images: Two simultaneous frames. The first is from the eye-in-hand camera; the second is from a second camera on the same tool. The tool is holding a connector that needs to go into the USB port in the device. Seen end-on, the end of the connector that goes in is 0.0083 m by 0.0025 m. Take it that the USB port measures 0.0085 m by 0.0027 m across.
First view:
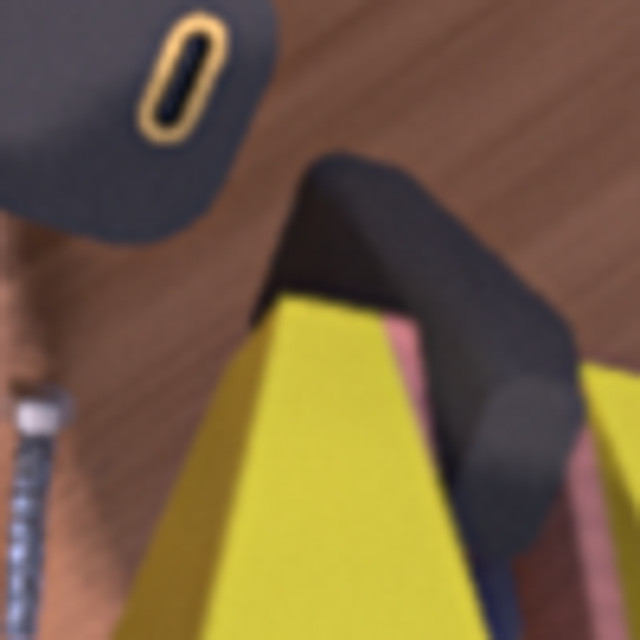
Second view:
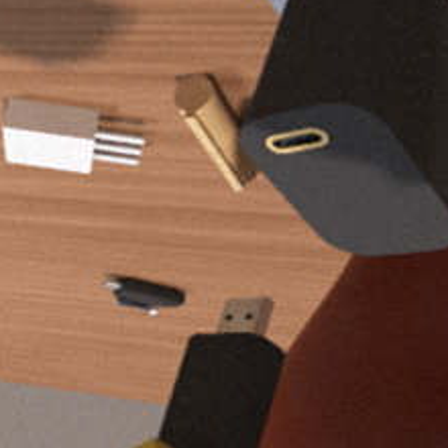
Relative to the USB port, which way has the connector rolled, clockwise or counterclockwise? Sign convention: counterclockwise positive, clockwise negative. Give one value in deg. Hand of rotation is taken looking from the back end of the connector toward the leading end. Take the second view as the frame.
4

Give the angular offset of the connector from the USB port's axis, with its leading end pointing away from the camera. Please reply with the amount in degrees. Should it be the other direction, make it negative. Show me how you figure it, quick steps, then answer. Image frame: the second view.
If it were straight, the connector would be seen about 65° from end-on
It's seen about 69° from end-on
Its back end leans 69 - 65 = 4° away from the camera, so its leading end points toward the camera
Answer: -4

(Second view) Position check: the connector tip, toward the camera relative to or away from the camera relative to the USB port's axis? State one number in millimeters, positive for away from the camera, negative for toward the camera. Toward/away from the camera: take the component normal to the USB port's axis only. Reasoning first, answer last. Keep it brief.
The second view: leading end at (250, 300), USB port at (296, 140)
The first view: leading end at (299, 224), USB port at (182, 79)
Let g be the gap along the axis, d the offset away from the second view's camera, and s the offset to the right in the second view
s ≈ 0.8 mm
In the second view it looks 23.5 mm out along the axis: 0.82 g + 0.57 d = 23.5
In the first view it looks 12.1 mm out along the axis: 0.42 g - 0.88 d - 0.21 s = 12.1
Solving: g = 28.8 mm, d = -0.2 mm
Answer: -0.2
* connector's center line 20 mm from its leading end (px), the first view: (397, 334)
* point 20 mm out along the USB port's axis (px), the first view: (266, 169)
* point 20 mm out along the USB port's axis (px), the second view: (261, 248)
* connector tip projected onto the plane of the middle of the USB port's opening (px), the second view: (302, 141)
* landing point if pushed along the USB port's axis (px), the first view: (174, 86)

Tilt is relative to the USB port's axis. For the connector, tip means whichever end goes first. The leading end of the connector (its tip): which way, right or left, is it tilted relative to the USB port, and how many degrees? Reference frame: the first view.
Right, 3°

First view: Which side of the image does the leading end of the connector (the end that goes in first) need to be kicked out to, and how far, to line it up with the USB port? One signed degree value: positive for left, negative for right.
3°

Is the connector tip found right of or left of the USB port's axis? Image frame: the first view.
left

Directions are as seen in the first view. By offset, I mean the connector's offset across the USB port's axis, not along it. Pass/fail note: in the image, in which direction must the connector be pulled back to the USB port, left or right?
Right
